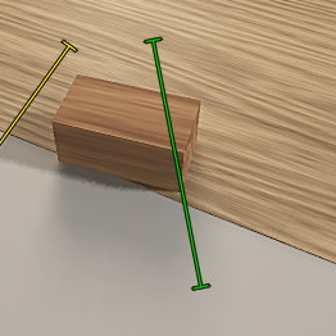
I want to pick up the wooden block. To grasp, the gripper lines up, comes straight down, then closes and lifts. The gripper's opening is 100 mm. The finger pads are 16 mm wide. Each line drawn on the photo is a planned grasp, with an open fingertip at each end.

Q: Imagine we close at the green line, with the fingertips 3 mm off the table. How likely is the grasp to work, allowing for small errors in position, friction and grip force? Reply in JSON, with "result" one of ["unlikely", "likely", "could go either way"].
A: {"result": "likely"}
